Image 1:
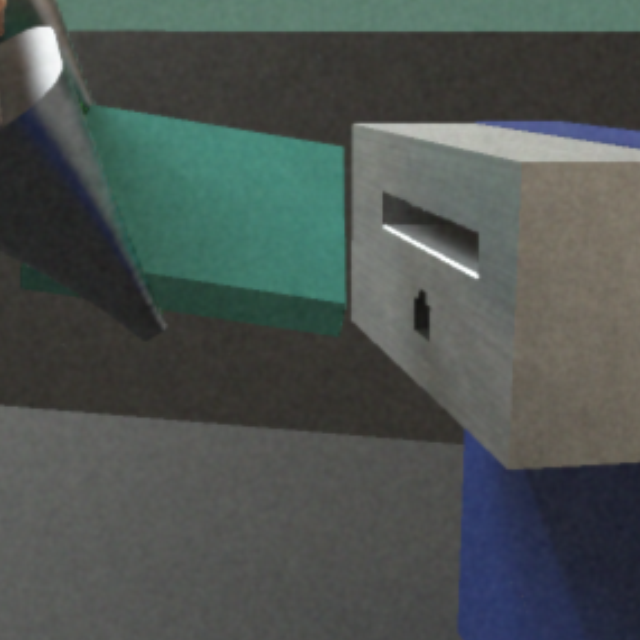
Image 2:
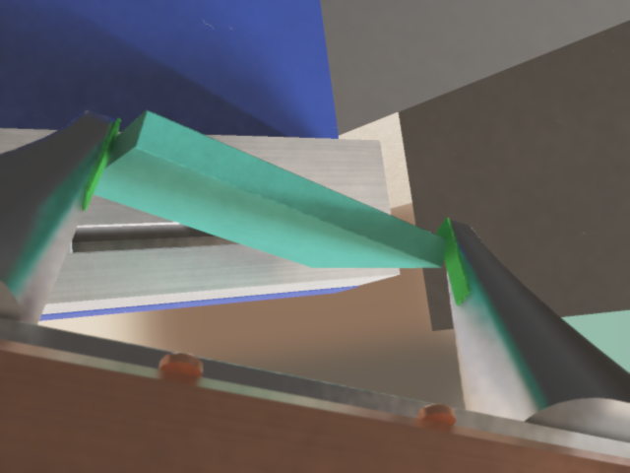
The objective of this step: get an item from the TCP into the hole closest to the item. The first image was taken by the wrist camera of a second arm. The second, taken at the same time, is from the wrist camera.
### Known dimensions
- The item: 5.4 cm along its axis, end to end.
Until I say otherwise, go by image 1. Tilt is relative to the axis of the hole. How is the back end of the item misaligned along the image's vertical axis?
Tilted up
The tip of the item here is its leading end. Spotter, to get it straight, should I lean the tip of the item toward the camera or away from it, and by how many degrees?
Away from the camera, 7°
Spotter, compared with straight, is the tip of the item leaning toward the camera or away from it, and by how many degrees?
Toward the camera, 7°
